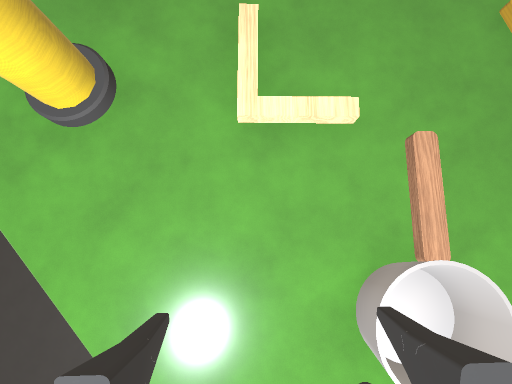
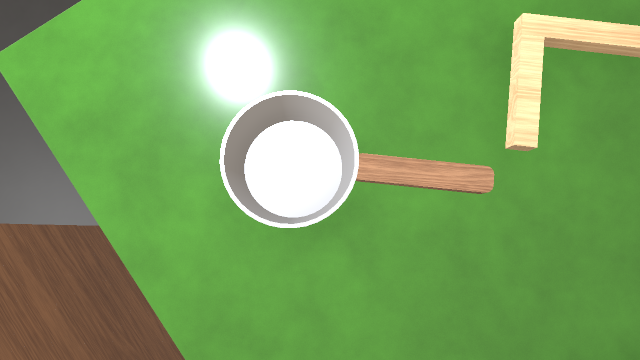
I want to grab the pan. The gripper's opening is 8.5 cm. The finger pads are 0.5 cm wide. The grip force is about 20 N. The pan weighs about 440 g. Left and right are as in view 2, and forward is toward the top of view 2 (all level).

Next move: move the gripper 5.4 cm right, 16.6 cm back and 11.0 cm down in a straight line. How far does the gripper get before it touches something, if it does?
All the way
